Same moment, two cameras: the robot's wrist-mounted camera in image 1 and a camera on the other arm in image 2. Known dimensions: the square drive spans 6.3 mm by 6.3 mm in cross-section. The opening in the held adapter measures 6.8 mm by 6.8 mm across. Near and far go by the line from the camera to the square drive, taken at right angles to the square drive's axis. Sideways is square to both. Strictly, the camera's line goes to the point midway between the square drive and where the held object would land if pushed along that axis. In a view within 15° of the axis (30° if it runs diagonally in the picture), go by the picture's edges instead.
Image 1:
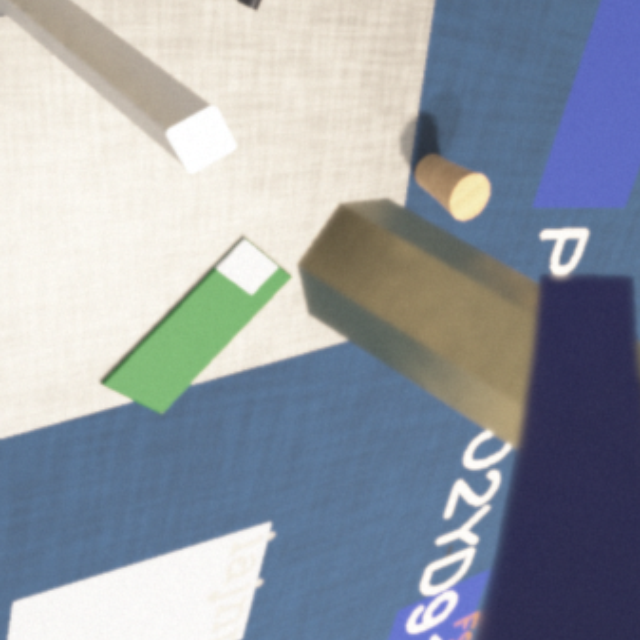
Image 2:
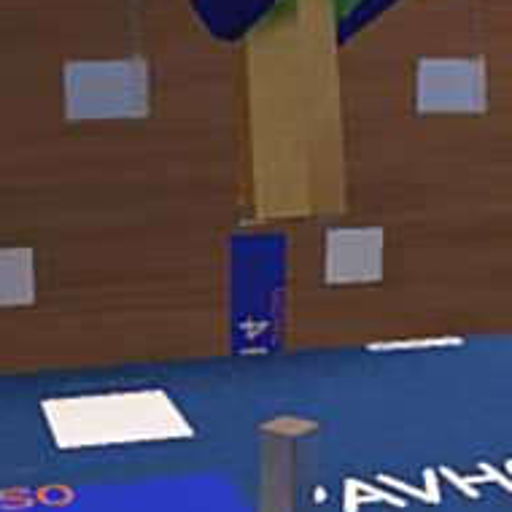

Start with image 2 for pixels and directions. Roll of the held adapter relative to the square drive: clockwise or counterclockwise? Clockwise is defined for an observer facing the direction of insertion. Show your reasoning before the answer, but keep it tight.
Across its leading end, its midline runs from (244, 222) to (342, 216)
Matched to the square drive, that would run from (253, 223) to (335, 215)
So it's rolled about 23° counterclockwise
Final answer: Counterclockwise
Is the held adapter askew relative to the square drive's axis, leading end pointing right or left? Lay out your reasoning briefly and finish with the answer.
Leading end at (293, 219)
20 mm back along its center line: (285, 75)
If it were straight, that would be at (293, 72)
The difference has a component of 7.6 px left
At about 7.37 px/mm, that's 7.6 / 7.37 = 1.0 mm
Its tail end leans asin(1.0 / 20) = 3° that way, so its leading end points right
Final answer: Right
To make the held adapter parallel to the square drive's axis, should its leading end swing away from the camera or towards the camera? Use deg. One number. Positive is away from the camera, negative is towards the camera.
13
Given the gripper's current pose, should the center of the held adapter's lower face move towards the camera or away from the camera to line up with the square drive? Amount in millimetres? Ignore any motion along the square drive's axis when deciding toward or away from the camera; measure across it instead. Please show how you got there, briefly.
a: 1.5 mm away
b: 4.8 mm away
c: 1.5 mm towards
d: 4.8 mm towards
Image 2: leading end at (293, 219), square drive at (289, 425)
Image 1: leading end at (346, 253), square drive at (202, 140)
Let g be the gap along the axis, d the offset away from image 2's camera, and s the offset to the right in image 2
s ≈ 0.3 mm
In image 2 it looks 28.1 mm out along the axis: 0.94 g + 0.33 d = 28.1
In image 1 it looks 17.4 mm out along the axis: 0.55 g + 0.8 d + 0.21 s = 17.4
Solving: g = 29.4 mm, d = 1.5 mm
Final answer: c
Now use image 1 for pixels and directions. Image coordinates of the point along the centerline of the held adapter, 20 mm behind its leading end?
(497, 345)
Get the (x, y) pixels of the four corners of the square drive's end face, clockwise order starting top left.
(166, 132), (214, 105), (236, 147), (190, 173)
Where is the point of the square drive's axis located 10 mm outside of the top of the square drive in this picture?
(244, 173)
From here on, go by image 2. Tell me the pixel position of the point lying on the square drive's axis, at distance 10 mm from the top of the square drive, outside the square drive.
(290, 357)
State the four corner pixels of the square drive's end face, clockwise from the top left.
(258, 426), (284, 415), (320, 424), (294, 436)
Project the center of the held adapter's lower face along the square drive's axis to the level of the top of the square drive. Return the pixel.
(291, 422)
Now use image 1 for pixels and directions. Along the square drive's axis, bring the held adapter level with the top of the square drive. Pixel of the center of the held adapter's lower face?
(211, 146)
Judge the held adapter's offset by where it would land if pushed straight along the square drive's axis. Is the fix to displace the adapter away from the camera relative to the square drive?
No
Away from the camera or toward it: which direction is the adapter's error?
Away from the camera.
